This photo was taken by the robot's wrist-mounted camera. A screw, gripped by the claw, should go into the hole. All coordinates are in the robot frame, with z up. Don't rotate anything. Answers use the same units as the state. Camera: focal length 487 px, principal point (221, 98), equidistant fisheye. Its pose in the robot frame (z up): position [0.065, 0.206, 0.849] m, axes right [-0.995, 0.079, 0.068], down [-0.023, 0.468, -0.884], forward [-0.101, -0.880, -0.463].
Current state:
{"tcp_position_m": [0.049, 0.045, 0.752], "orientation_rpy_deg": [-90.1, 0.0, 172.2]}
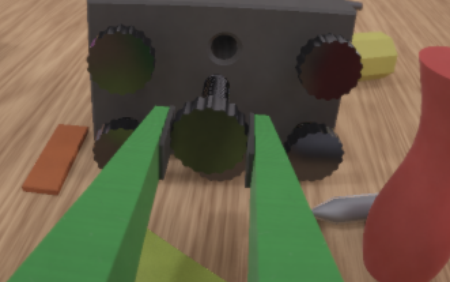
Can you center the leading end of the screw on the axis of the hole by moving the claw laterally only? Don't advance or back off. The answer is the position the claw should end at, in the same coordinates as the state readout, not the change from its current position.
[0.046, 0.045, 0.766]
